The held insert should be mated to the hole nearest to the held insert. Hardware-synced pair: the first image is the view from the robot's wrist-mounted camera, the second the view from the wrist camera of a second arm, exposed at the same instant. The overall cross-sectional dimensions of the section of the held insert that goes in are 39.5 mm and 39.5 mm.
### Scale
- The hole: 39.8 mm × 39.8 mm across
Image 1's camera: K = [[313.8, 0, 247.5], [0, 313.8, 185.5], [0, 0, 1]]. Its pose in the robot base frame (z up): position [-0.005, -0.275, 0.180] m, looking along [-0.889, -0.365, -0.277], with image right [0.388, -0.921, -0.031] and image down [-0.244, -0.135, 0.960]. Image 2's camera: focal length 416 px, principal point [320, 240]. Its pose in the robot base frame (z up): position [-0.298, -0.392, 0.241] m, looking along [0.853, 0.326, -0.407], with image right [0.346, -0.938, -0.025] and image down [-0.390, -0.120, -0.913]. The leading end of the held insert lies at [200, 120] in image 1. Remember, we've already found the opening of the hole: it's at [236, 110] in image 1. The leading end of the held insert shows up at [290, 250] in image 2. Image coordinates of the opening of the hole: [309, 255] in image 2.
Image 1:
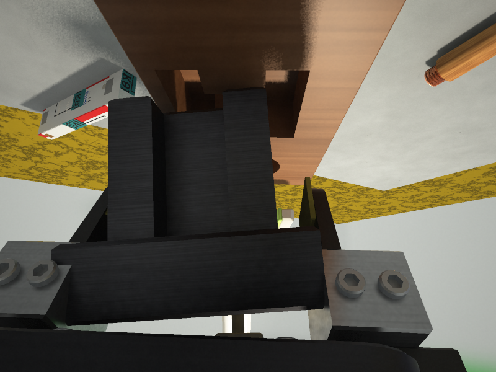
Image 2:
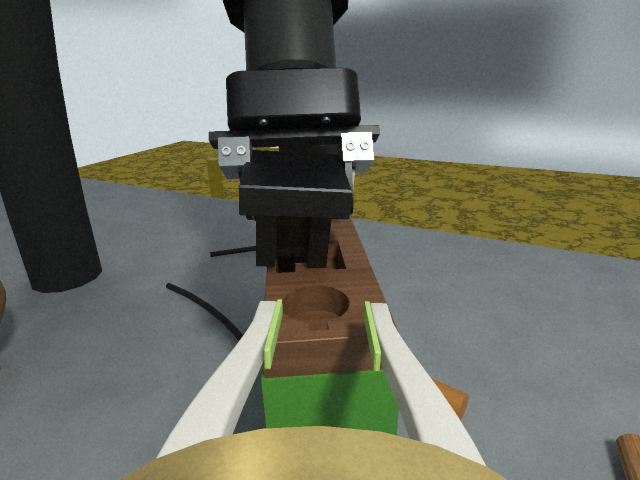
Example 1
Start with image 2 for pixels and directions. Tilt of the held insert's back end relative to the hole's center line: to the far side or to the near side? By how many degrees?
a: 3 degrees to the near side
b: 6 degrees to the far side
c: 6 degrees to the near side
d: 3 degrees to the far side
c
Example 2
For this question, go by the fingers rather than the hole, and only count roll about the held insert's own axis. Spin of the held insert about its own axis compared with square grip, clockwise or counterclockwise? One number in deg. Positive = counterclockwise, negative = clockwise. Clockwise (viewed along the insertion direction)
0
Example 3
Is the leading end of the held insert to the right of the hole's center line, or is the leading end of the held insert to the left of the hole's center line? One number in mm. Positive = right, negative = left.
-11
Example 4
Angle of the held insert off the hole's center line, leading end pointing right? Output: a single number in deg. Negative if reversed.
-6
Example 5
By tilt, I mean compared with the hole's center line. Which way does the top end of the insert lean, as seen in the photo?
Right
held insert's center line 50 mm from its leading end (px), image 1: [208, 286]
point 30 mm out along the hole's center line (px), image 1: [232, 202]
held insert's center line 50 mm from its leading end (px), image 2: [294, 171]
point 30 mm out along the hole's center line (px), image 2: [307, 208]
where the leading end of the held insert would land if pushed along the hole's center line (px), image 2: [291, 256]
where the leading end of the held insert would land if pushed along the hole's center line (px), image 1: [201, 108]
